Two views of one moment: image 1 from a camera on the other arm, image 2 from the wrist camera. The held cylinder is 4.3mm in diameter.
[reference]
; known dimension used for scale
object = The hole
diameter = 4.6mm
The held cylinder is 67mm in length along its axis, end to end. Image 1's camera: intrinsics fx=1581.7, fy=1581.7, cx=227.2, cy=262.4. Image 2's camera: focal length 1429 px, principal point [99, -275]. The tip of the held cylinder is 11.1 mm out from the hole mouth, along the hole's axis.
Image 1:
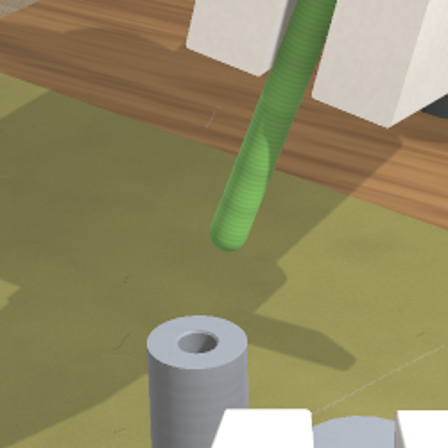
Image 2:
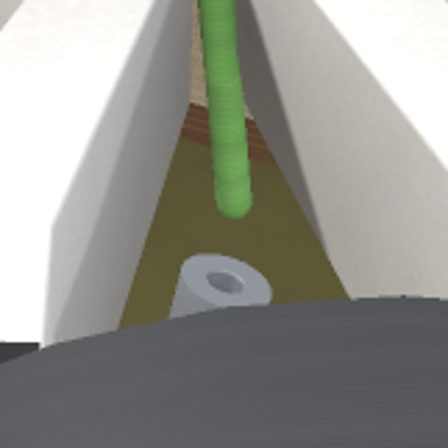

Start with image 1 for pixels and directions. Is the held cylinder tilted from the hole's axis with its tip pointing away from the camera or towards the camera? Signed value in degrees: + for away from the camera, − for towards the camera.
+2.3

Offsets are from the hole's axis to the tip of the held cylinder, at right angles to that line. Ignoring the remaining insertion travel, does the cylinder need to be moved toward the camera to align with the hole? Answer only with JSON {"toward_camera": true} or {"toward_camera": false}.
{"toward_camera": true}

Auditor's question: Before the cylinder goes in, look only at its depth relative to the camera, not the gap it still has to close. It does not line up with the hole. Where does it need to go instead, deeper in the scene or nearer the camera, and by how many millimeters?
Nearer the camera, 2.3 mm
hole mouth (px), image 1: [197, 341]
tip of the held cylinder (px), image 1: [222, 248]
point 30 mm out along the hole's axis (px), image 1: [191, 105]
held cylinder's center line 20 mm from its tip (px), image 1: [281, 98]
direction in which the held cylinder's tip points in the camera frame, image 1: [-0.32, 0.81, 0.49]
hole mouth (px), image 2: [226, 281]
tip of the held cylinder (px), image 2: [235, 215]
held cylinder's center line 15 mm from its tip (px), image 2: [225, 109]
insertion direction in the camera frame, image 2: [-0.21, 0.96, 0.19]
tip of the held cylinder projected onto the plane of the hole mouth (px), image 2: [214, 294]
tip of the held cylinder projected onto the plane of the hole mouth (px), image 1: [223, 330]
